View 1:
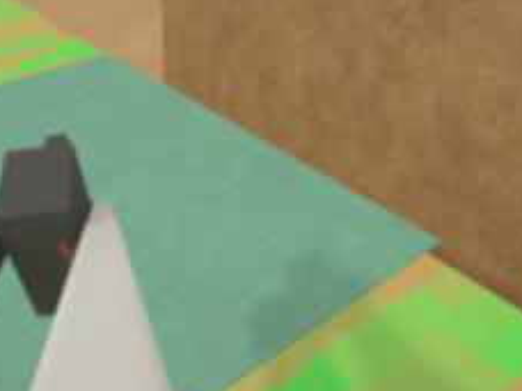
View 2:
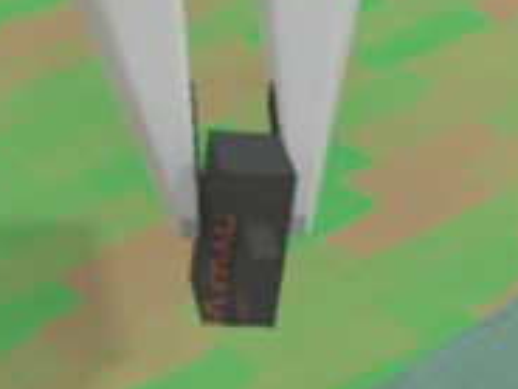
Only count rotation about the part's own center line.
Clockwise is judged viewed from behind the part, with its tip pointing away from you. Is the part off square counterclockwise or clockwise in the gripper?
Counterclockwise
